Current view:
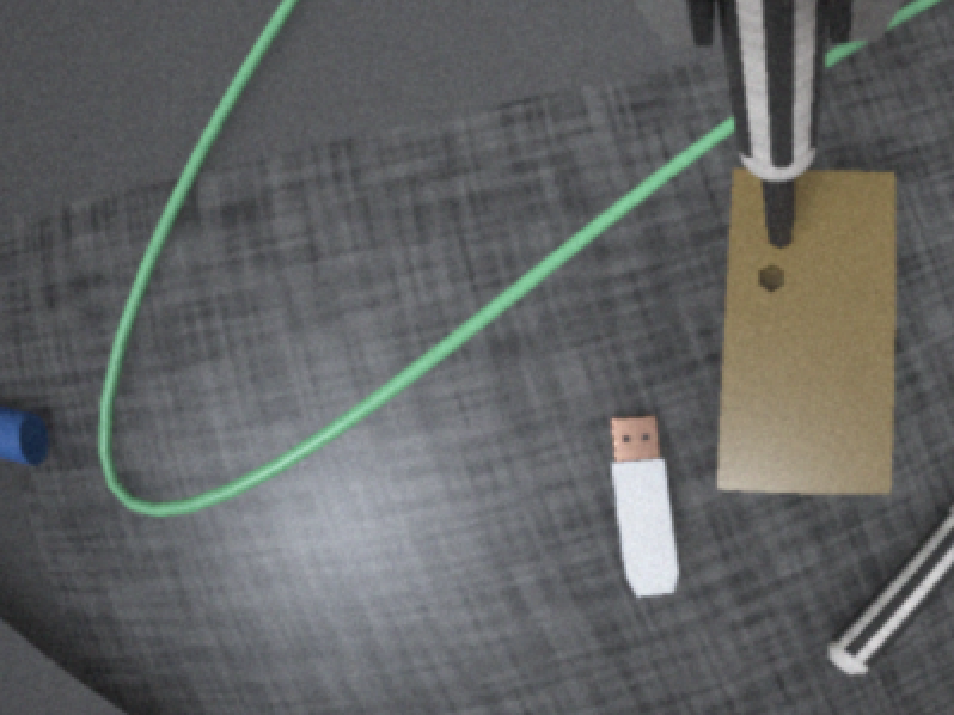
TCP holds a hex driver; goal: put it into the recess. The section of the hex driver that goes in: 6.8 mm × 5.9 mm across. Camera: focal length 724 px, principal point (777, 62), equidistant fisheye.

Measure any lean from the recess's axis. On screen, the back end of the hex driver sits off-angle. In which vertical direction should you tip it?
Down
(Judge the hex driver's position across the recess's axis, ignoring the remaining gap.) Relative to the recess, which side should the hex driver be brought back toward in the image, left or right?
Left
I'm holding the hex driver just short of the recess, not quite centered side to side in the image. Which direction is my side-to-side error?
Rightward.
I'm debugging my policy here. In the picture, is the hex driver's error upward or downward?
Upward
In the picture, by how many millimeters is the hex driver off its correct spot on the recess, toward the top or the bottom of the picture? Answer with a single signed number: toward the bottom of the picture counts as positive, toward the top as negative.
-9 mm
